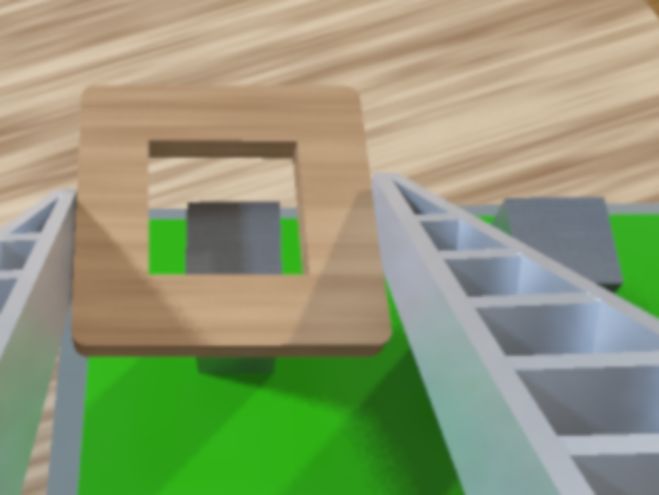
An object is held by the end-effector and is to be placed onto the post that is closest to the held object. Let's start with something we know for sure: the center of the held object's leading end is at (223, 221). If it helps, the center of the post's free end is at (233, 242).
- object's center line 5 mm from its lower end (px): (225, 207)
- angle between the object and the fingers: 53°
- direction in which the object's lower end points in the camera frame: [-0.02, 0.45, 0.89]
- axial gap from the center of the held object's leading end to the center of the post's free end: 8 mm
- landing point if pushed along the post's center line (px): (224, 241)
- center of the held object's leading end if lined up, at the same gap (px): (232, 221)

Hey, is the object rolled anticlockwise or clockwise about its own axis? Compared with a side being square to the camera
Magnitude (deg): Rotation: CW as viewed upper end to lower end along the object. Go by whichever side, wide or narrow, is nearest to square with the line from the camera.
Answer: 10° anticlockwise

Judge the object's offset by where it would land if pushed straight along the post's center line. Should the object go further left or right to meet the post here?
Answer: right

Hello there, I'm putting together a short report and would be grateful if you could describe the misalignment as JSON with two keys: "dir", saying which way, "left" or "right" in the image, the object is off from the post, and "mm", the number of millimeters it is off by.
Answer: {"dir": "left", "mm": 2}

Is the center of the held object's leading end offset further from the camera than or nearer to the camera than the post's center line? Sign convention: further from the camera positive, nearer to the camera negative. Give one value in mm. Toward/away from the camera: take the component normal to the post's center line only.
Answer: 0

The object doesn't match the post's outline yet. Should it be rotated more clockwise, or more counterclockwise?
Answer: It should be rotated more clockwise.

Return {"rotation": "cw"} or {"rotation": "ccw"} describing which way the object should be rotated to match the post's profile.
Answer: {"rotation": "cw"}

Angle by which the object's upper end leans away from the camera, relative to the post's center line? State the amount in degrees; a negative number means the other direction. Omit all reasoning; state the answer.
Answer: 0

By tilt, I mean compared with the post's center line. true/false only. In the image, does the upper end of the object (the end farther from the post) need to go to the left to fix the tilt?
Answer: true

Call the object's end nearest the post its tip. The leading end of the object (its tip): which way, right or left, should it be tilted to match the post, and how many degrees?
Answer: Right, 6°
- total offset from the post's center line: 2 mm
